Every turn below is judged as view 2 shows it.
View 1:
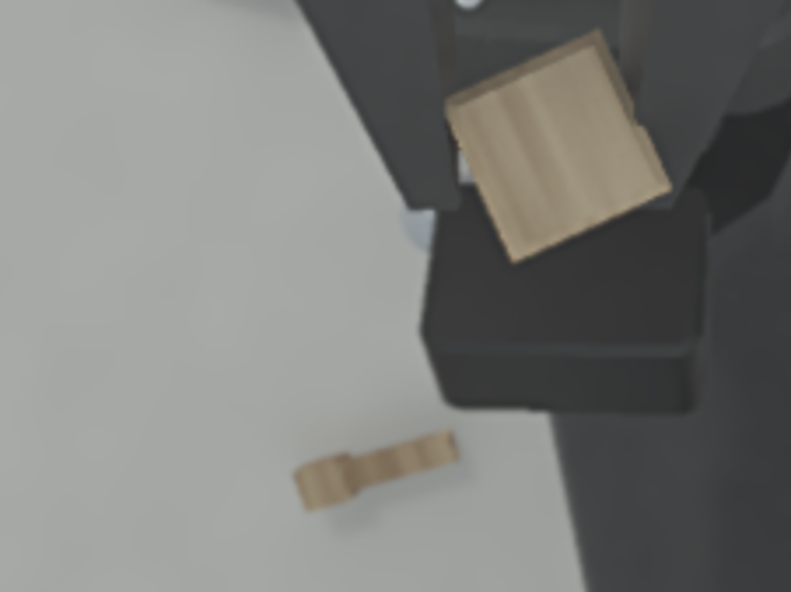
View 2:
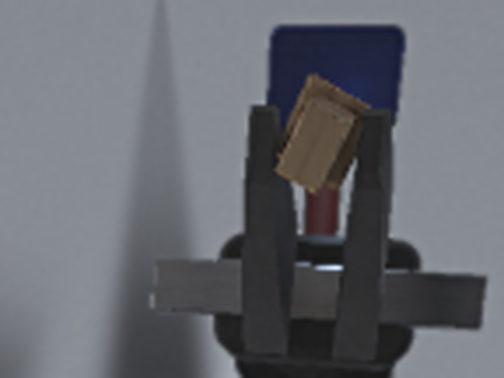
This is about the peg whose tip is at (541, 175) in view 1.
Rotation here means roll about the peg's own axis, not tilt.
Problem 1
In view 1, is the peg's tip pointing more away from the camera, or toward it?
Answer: Away
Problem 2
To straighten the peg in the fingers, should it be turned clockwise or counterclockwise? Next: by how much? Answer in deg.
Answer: 24 degrees counterclockwise
